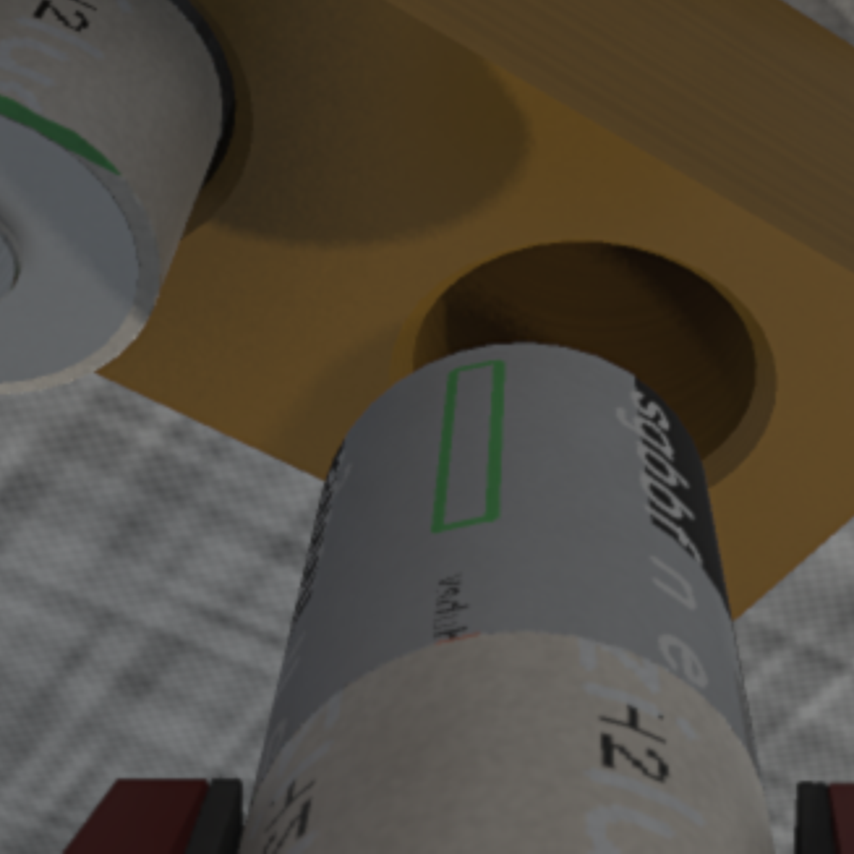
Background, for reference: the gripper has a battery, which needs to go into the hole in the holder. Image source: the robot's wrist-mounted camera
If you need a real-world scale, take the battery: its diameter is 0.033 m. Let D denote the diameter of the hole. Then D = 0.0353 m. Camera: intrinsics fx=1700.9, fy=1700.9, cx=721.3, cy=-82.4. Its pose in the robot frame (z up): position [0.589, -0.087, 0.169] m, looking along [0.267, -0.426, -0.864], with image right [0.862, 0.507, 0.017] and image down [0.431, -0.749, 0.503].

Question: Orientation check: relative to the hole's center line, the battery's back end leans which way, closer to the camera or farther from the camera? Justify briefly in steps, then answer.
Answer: If it were straight, the battery would be seen about 50° from end-on
It's seen about 31° from end-on
Its back end leans 50 - 31 = 19° closer to the camera, so its tip points farther from the camera
=> closer

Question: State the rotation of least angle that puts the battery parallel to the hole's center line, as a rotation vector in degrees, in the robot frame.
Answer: [18, 5, 0]

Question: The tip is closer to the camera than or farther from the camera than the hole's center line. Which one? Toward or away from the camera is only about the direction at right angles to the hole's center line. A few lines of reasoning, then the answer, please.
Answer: Tip at (516, 521), hole at (583, 387)
Gap along the axis ≈ 26.2 mm
Pushed straight in, it lands at (540, 305)
Its miss has a component of 78.8 px closer to the camera
Scale that way ≈ 7.38 px/mm
Offset = 78.8 / 7.38 = 10.7 mm
=> closer

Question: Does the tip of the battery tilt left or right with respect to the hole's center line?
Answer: left

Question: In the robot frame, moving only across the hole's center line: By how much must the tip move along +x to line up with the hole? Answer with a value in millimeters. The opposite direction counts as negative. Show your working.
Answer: Move right ≈ 5.1 mm, along [0.91, 0.41, 0.00]
Move farther from the camera ≈ 10.7 mm, along [0.41, -0.91, 0.00]
x: 5.1 × 0.91 + 10.7 × 0.41 = 9.0 mm
=> +9.0

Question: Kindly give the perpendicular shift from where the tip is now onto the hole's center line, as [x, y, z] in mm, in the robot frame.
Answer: [9.0, -7.7, 0.0]

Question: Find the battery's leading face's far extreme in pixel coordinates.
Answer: (505, 693)

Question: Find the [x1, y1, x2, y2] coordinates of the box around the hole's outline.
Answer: [410, 255, 757, 507]

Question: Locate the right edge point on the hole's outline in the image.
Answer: (755, 399)

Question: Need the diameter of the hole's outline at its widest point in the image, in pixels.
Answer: 347

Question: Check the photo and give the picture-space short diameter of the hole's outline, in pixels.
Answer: 250

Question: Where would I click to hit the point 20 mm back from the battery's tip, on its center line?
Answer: (513, 671)

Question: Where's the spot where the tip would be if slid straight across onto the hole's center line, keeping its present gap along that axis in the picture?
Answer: (568, 607)
